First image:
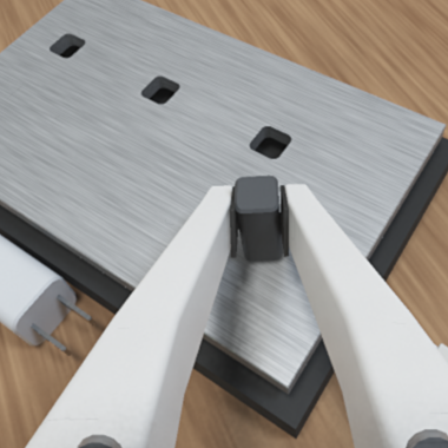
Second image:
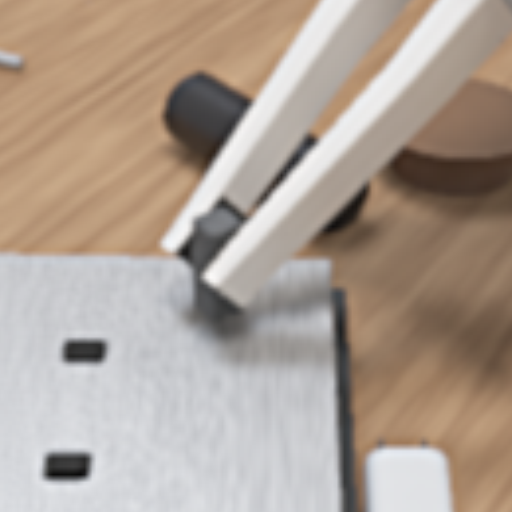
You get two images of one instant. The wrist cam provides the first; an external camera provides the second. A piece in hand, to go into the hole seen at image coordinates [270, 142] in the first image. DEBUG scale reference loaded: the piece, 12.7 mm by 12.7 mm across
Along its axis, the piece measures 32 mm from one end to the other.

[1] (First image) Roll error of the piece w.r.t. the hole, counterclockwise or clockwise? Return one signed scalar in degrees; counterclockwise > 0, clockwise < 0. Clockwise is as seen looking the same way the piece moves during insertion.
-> +34

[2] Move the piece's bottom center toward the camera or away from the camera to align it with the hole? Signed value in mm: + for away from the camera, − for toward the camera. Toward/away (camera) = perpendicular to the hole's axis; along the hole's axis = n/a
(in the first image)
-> +43.6

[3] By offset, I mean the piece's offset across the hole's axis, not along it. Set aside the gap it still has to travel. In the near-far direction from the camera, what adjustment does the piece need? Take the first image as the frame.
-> Move it farther from the camera.
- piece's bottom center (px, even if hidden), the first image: (263, 244)
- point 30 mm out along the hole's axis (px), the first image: (266, 87)
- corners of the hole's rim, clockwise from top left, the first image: (265, 123), (294, 137), (275, 161), (246, 147)
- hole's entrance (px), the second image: (84, 351)
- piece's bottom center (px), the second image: (218, 308)
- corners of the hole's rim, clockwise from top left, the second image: (63, 338), (109, 338), (105, 364), (59, 364)
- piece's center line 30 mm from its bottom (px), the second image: (217, 224)
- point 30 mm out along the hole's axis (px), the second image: (79, 265)
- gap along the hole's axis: 1.4 mm
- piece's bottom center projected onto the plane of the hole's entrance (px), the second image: (218, 311)
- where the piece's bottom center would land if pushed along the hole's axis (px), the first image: (263, 246)
